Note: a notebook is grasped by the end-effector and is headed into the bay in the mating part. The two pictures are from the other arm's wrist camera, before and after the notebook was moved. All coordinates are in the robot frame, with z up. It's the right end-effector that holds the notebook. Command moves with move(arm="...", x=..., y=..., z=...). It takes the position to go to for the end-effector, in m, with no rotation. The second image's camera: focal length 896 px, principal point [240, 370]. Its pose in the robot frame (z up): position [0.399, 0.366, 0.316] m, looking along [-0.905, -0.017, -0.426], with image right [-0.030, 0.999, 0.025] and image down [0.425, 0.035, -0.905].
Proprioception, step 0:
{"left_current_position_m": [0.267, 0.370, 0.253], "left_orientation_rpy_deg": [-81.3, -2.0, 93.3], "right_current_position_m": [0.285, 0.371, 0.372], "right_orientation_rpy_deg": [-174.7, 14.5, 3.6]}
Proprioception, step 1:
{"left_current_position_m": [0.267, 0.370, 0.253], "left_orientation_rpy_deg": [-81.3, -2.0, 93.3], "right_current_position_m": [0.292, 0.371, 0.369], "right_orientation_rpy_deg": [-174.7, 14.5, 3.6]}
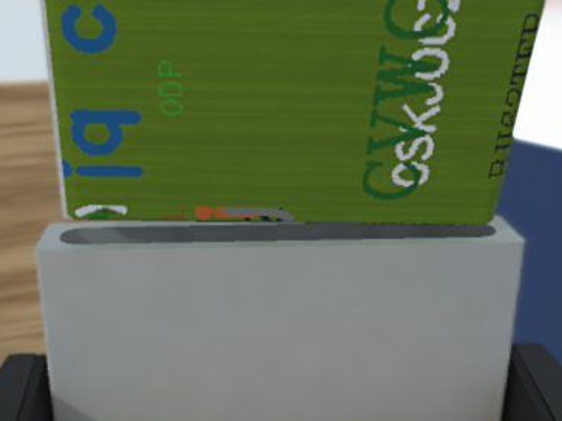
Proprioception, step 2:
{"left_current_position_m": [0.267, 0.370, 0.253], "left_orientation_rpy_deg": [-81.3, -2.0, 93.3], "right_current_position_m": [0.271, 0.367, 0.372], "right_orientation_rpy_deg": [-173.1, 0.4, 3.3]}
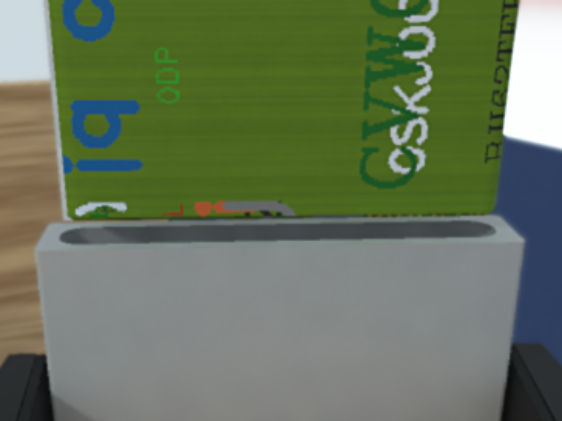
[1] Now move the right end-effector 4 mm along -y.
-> move(arm="right", x=0.271, y=0.363, z=0.372)
